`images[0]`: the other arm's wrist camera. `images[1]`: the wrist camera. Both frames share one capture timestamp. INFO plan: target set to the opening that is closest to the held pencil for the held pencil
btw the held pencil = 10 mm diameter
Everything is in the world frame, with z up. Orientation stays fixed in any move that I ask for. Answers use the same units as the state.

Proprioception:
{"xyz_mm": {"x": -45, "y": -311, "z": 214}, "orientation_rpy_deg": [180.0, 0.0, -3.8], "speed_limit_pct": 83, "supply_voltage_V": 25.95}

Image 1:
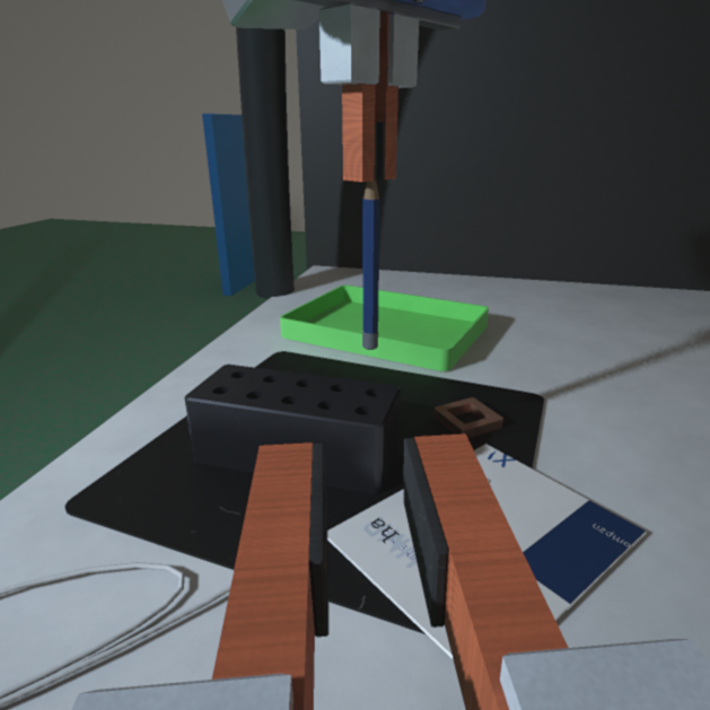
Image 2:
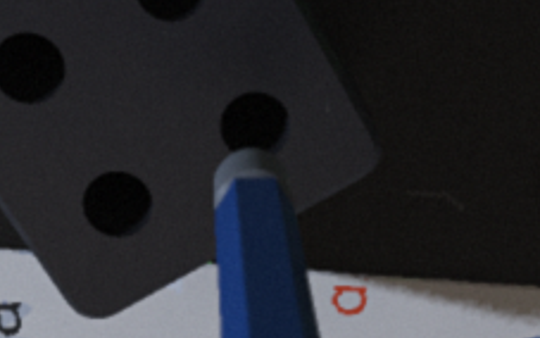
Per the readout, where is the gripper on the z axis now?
214 mm
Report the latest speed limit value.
83%
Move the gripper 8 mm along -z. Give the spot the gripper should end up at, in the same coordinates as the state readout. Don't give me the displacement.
{"x": -45, "y": -311, "z": 206}
